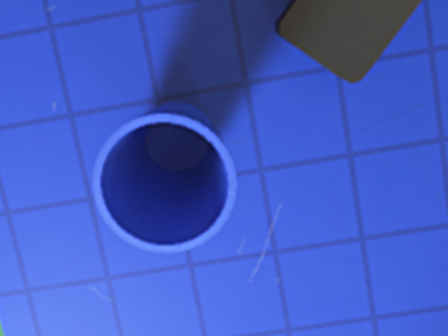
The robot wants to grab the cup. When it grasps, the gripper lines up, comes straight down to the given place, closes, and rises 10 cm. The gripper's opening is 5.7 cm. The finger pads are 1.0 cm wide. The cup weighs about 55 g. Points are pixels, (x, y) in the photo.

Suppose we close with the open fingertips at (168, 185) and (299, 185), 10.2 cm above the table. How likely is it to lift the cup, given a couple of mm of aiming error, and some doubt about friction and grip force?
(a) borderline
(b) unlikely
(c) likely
b
